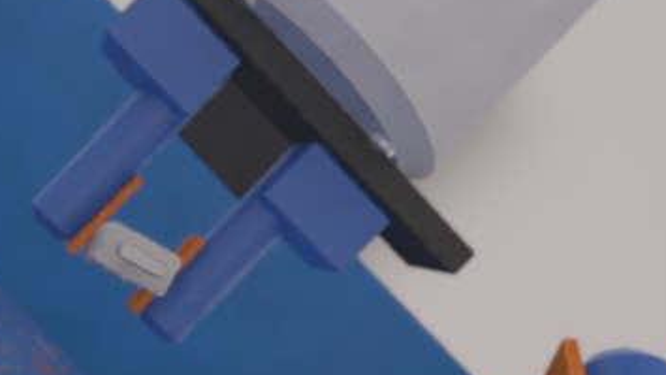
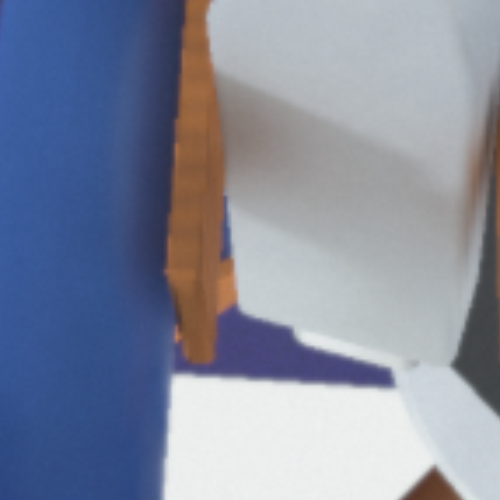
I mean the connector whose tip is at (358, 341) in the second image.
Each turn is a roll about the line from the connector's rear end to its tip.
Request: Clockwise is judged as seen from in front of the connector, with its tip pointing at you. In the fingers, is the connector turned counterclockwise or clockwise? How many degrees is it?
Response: 15 degrees counterclockwise
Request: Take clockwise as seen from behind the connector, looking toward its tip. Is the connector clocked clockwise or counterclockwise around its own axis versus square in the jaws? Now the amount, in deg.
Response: 15 degrees clockwise
